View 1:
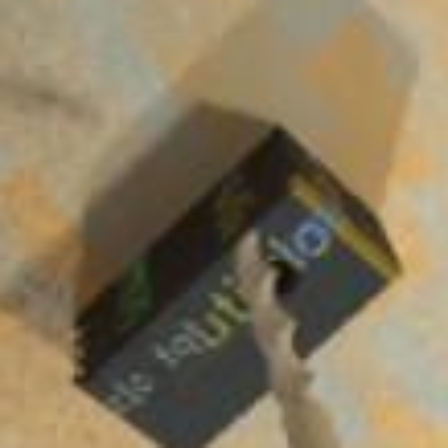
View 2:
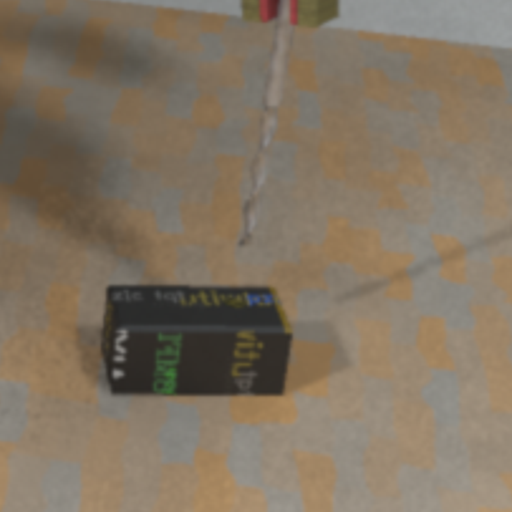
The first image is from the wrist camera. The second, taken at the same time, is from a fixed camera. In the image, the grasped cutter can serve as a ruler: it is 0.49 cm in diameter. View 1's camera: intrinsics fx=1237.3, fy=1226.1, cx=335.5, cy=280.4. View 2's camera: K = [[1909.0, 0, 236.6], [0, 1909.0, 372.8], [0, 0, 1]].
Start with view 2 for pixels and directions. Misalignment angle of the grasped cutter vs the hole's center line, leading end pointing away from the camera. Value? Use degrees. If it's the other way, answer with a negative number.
1
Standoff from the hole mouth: 10.8 mm
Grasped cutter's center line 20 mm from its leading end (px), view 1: (272, 321)
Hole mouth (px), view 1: (277, 278)
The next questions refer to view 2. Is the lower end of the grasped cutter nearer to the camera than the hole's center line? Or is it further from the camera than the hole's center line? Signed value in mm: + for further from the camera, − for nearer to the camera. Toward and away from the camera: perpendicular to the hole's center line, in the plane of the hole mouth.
12.1
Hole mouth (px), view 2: (235, 301)
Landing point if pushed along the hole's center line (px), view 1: (238, 210)
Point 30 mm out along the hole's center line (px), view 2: (249, 197)
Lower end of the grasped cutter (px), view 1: (246, 245)
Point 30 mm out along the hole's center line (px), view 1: (308, 393)
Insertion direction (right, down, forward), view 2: [-0.12, 0.85, 0.52]
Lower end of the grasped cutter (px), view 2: (245, 243)
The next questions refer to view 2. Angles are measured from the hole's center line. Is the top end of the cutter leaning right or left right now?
Right
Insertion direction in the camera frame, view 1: [-0.17, -0.47, 0.87]
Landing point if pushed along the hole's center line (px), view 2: (241, 280)
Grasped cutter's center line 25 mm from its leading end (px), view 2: (261, 158)
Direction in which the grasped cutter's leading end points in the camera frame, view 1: [-0.21, -0.46, 0.86]
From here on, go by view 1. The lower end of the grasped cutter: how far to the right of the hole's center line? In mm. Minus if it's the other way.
-2.9
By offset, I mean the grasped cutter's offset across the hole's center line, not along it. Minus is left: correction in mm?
2.9 mm
